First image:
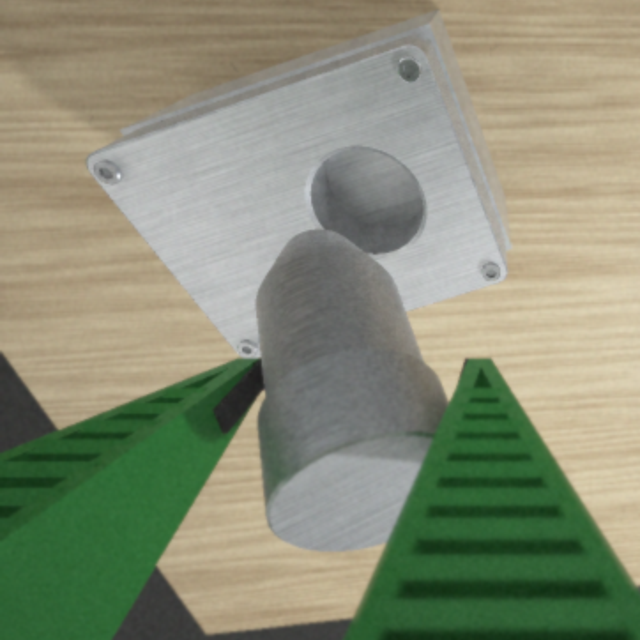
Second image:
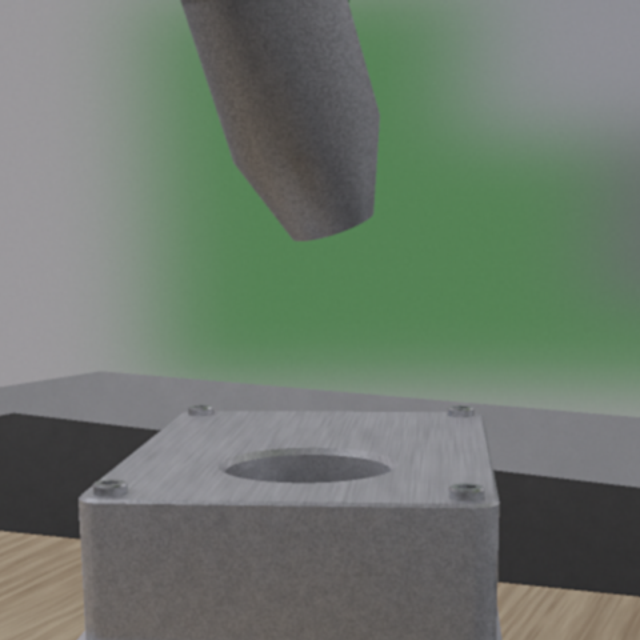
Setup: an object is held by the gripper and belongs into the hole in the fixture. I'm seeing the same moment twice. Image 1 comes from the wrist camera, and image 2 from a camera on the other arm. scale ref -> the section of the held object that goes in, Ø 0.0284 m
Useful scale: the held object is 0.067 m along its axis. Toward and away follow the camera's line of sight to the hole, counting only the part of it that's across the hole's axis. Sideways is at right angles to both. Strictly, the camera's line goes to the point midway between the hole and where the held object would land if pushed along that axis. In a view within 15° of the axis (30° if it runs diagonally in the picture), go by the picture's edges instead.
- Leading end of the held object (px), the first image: (320, 259)
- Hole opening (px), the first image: (367, 206)
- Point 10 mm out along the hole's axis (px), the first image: (362, 218)
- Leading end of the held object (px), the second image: (332, 225)
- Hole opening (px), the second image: (307, 464)
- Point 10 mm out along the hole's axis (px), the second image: (307, 414)
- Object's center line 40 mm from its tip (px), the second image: (268, 13)
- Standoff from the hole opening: 46 mm
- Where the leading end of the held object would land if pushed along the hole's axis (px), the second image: (334, 462)
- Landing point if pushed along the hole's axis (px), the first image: (354, 191)

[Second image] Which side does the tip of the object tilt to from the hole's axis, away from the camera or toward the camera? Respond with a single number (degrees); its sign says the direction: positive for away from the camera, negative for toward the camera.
12

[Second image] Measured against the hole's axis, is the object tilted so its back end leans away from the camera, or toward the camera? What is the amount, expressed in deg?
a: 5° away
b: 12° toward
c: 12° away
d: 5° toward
b

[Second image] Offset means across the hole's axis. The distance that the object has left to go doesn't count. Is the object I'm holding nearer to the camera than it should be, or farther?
It's farther than it should be.

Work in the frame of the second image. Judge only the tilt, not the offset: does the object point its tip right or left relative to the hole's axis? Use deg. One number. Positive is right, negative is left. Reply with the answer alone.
16
